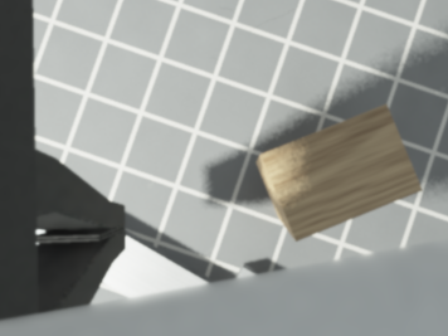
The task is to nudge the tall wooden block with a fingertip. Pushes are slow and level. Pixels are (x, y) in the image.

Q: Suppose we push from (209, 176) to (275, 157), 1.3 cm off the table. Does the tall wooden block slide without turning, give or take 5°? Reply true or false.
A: false
